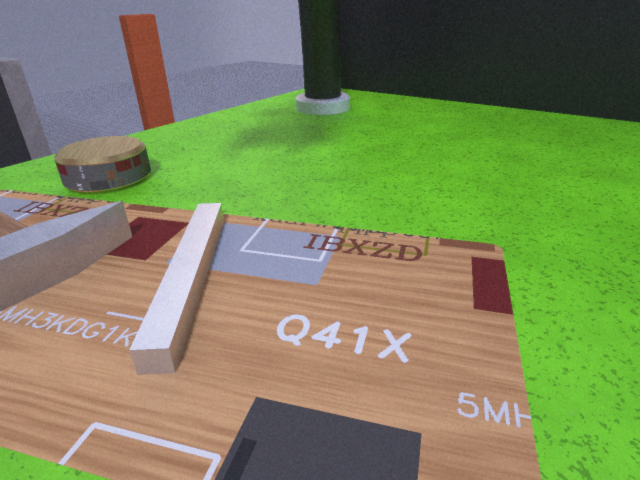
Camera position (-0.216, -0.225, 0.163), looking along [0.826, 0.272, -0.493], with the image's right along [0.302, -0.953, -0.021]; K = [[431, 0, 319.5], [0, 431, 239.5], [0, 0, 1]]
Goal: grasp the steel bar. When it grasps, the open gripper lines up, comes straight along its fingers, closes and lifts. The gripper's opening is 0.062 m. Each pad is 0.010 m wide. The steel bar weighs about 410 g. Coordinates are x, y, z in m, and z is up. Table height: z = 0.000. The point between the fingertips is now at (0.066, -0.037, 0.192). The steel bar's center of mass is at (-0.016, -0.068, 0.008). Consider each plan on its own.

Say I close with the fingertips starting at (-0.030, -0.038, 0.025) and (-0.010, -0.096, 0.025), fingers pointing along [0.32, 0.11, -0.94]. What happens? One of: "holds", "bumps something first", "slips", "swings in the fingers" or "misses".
misses

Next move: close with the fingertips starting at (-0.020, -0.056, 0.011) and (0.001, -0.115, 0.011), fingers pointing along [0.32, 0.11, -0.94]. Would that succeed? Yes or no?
Yes

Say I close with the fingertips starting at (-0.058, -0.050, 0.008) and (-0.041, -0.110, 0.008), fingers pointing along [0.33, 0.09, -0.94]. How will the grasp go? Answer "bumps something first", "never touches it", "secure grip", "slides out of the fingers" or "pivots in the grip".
secure grip

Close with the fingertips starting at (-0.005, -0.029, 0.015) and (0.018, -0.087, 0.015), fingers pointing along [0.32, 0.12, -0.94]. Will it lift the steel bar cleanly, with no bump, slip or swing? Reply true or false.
true

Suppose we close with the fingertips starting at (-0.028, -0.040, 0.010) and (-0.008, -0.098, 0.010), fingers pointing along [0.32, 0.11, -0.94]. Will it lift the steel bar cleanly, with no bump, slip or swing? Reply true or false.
true
